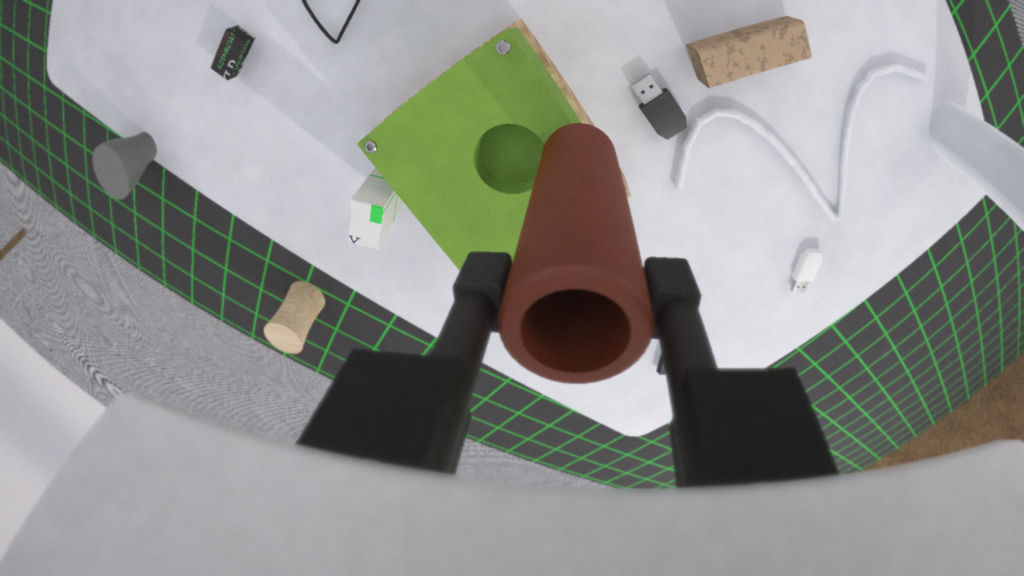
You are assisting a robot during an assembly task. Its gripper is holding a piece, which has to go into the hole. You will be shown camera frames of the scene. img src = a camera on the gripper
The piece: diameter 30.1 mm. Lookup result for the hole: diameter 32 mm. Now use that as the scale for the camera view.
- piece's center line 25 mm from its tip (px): [579, 180]

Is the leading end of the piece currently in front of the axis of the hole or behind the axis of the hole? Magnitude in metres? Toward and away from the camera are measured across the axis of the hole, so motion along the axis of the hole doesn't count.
0.0100 m in front

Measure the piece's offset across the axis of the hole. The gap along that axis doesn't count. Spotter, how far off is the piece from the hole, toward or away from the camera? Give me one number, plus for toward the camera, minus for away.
+10.0 mm
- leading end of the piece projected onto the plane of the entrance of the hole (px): [579, 154]
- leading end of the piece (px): [579, 158]

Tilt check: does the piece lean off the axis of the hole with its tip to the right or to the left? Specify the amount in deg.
0°
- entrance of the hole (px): [510, 159]
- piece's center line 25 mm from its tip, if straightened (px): [579, 180]
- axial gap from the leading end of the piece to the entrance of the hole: 0.0063 m
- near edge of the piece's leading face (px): [589, 124]
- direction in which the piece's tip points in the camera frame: [0.14, -0.58, 0.80]
